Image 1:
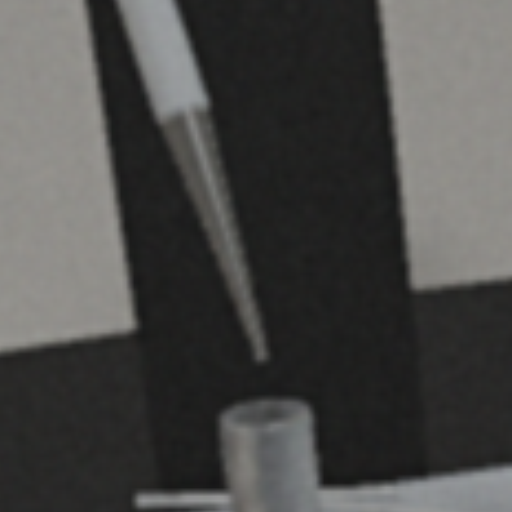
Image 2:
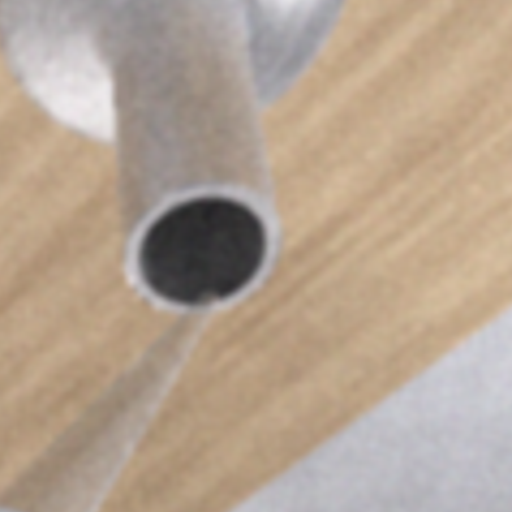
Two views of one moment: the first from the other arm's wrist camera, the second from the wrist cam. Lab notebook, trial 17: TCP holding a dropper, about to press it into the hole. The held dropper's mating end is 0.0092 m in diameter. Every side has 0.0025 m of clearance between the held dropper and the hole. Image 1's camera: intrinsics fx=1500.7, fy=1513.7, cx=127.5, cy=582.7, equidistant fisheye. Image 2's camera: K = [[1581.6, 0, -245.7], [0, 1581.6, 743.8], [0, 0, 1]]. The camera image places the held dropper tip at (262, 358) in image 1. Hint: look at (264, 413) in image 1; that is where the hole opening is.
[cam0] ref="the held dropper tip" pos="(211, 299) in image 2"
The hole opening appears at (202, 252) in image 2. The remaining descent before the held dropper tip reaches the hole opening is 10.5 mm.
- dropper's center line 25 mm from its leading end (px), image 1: (222, 233)
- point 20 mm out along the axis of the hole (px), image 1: (251, 310)
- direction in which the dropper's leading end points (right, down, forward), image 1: [0.29, 0.96, -0.04]
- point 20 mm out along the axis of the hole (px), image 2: (215, 362)
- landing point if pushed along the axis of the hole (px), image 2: (204, 243)
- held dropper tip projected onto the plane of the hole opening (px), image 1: (269, 411)

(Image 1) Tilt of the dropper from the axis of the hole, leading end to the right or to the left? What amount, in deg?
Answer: 10 degrees right

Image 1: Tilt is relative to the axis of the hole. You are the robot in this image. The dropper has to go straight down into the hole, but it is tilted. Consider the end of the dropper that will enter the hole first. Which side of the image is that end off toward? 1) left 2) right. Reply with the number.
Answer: 2

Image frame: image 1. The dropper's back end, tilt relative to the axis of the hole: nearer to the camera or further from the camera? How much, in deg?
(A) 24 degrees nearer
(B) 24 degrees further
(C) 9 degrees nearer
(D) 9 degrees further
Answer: B

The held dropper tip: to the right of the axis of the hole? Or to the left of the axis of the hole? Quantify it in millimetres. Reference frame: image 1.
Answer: 1.0 mm right

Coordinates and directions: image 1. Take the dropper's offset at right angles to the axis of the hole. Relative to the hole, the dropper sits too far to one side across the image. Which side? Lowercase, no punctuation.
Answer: right

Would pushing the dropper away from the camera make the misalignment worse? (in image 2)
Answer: No

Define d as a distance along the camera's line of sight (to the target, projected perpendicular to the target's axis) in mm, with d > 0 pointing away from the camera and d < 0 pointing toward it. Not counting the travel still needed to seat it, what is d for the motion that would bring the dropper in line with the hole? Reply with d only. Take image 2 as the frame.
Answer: 1.1
